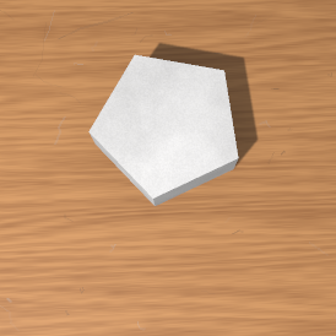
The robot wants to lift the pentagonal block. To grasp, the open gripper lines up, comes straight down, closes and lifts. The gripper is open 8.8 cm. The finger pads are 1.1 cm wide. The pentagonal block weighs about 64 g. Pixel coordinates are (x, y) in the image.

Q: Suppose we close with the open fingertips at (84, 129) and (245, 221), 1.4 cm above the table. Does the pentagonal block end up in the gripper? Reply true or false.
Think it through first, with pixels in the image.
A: Way in: clear.
The fingers overlap it by 0.9 cm from their tips.
Width at the pads: 5.0 cm
Once gripped, the pads press on it about 20° from head-on.
Weight: about 64 g
Center of mass: (168, 128), 2.2 cm horizontally from the middle of where it's gripped
The pads can hold that.
Answer: true
